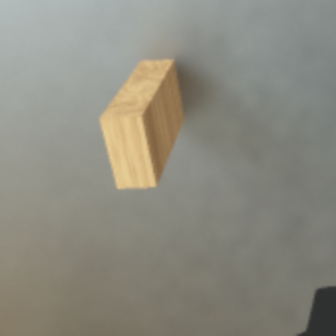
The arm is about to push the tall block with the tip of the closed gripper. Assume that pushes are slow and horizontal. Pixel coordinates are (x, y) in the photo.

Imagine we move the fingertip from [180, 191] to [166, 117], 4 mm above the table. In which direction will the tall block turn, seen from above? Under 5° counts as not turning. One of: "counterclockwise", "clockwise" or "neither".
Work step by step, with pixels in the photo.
In the photo, it goes mostly up.
The center of mass is at [148, 119]. Projected to the push's height, it's at [161, 94].
The push's line passes through the center of mass.
Pushing up, through the center of mass, slides it with almost no turn.
Answer: neither
